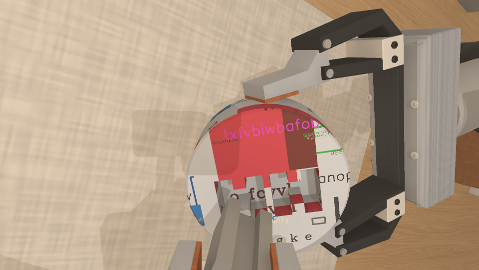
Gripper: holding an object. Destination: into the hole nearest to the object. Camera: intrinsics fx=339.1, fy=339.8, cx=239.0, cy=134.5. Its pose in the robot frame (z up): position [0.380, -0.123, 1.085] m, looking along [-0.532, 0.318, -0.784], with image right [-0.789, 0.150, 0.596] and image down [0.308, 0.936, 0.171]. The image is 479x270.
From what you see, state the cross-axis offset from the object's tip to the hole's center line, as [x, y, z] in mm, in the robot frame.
[0.0, -4.3, 0.0]
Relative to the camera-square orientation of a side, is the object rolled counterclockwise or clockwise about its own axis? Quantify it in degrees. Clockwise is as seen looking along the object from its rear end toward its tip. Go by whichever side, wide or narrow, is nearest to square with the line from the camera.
clockwise, 16°
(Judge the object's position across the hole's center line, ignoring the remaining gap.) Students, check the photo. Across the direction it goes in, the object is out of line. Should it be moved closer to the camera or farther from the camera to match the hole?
Closer
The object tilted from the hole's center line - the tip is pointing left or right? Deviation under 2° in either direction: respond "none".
right
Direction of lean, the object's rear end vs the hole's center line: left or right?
left
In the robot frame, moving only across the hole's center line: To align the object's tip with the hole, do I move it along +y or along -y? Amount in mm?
-y, 4.3 mm
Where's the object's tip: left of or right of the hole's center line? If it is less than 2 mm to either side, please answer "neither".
neither
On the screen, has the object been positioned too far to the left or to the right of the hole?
It has been positioned too far to the right.
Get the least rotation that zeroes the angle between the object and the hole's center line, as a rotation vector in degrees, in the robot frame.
[0, -3, 0]
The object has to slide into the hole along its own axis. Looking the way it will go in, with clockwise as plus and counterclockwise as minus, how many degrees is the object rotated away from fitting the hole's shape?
+32°
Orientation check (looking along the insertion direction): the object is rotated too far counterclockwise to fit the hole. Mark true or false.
False
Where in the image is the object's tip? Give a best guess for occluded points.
(242,222)
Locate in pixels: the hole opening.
(241,199)
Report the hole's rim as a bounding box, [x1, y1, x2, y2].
[214, 176, 268, 222]
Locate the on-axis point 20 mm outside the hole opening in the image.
(240,222)
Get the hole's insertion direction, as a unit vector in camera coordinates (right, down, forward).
[0.03, -0.33, 0.94]
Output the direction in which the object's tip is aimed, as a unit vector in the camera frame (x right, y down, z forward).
[0.08, -0.33, 0.94]
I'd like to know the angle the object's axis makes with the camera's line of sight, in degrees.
34°
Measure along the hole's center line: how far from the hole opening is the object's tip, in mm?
14.1 mm
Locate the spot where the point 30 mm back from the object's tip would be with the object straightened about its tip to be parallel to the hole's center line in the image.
(240,266)
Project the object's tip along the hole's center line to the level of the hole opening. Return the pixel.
(243,207)
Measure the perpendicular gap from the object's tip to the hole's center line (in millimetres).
4.3 mm
